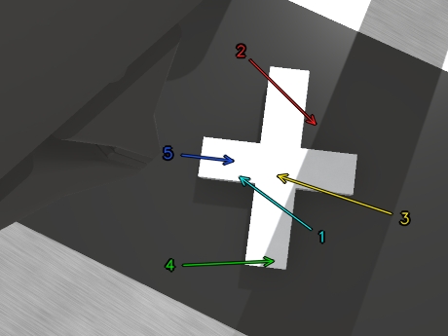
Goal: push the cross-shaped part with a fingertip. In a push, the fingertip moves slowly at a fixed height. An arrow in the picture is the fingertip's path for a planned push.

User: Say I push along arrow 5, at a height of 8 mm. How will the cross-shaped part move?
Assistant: It slides along with almost no turn.
